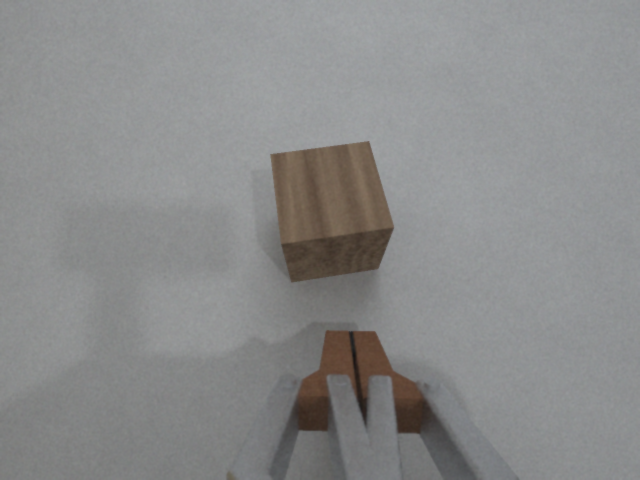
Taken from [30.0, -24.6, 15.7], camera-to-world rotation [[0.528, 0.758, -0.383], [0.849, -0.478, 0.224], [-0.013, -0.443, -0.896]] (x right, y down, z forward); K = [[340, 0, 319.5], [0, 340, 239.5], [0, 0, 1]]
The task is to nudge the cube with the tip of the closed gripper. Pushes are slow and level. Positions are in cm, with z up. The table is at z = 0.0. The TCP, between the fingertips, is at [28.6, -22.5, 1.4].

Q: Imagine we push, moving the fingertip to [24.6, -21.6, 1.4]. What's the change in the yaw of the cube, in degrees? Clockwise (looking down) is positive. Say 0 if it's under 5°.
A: 11

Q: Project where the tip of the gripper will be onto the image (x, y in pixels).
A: [318, 256]

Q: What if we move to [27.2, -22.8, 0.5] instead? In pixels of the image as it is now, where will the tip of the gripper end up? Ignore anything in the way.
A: [326, 325]
